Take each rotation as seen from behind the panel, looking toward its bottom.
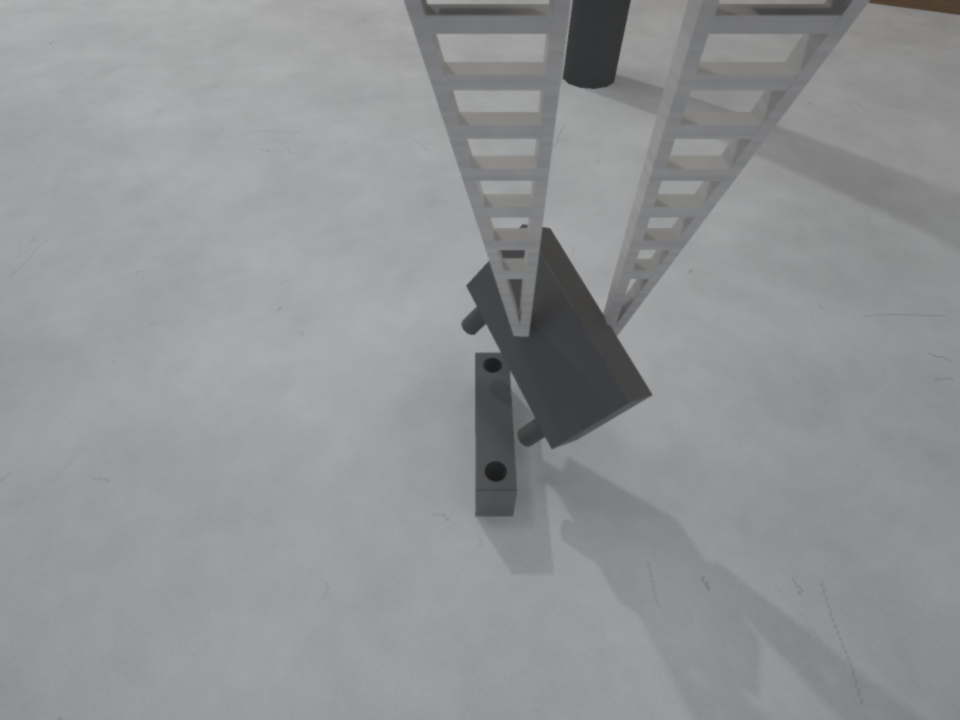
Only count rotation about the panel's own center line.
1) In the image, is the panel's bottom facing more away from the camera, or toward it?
away
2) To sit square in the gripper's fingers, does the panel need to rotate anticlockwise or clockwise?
clockwise
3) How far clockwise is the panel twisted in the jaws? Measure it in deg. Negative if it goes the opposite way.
-31
